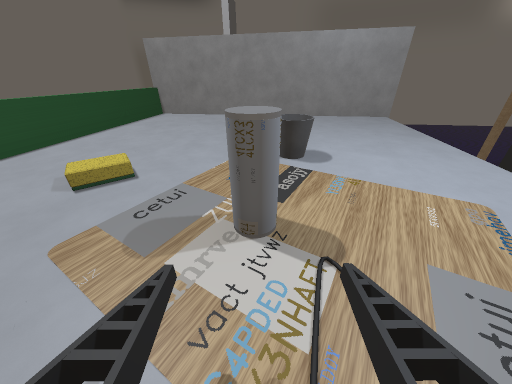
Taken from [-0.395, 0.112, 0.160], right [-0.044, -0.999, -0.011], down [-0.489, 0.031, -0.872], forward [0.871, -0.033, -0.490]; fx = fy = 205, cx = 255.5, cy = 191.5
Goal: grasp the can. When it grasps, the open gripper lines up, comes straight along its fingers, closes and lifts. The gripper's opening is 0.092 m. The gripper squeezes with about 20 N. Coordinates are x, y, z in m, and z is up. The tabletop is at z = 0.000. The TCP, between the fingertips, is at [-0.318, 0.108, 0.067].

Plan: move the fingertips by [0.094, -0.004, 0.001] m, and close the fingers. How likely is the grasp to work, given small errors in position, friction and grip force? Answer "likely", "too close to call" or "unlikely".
unlikely

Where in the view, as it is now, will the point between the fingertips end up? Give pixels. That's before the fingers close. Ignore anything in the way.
[257, 187]

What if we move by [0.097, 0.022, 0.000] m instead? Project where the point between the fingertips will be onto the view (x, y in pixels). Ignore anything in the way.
[230, 188]

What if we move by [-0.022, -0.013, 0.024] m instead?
[293, 273]

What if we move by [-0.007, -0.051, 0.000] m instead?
[353, 276]

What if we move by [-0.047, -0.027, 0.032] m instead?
[363, 325]

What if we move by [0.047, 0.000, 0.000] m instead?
[254, 219]

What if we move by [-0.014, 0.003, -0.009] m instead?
[253, 303]

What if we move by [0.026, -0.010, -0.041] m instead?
[270, 278]
